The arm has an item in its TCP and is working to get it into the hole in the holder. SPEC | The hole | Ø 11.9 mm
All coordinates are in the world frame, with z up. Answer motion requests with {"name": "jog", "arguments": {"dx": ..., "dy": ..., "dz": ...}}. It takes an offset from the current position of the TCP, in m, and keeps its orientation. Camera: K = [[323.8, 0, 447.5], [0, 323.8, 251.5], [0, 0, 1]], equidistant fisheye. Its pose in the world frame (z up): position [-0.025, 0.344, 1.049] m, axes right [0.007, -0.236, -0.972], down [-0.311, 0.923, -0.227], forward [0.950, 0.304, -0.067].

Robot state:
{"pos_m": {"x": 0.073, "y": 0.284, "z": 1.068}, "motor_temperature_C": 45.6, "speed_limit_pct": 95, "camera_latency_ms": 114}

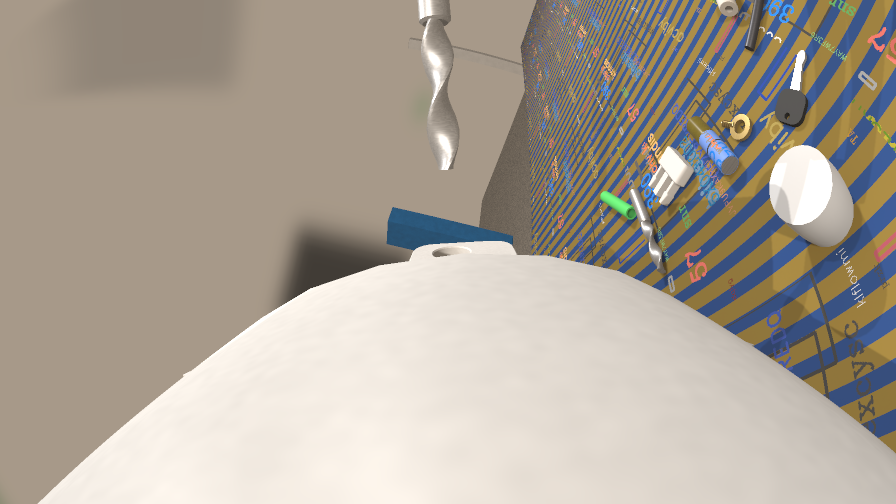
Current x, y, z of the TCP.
{"x": 0.073, "y": 0.284, "z": 1.068}

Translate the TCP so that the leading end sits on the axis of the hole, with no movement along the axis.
{"name": "jog", "arguments": {"dx": 0.000, "dy": 0.000, "dz": 0.000}}
